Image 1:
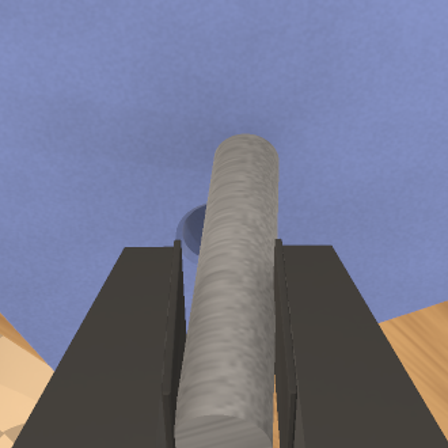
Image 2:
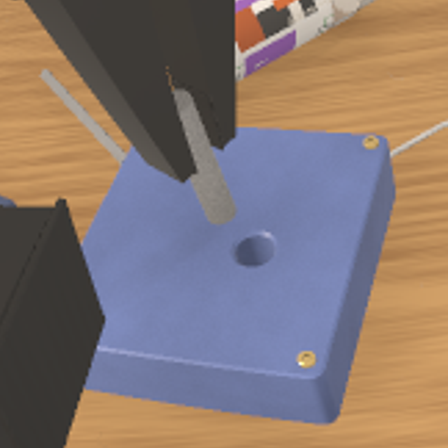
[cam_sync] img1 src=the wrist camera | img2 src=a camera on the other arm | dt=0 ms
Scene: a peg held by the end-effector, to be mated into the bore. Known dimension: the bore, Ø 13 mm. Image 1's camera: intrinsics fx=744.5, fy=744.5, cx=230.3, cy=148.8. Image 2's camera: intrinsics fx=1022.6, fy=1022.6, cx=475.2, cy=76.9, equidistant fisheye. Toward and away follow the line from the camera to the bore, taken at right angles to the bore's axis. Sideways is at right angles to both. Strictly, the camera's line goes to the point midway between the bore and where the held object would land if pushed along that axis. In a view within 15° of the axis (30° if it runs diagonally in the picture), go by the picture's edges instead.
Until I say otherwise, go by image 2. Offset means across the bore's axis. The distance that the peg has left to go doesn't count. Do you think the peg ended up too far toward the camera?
No
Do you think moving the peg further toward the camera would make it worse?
No
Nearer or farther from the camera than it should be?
farther
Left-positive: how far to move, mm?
-6.4 mm
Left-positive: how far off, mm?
6.4 mm
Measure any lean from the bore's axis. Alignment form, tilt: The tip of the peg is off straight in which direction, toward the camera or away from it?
The tip is off straight by 2° away from the camera.
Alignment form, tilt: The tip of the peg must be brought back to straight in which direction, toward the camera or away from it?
The tip must be brought back 2° toward the camera.
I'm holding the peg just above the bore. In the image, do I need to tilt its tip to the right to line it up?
No
